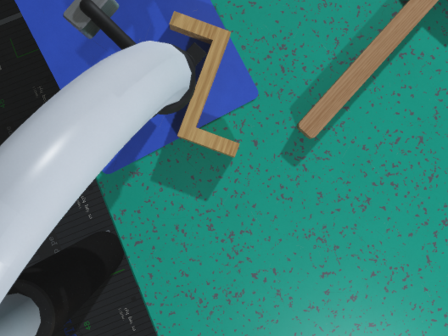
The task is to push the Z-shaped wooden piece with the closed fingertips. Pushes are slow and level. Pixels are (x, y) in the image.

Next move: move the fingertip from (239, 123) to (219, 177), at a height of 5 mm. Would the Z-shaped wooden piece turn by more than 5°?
Yes
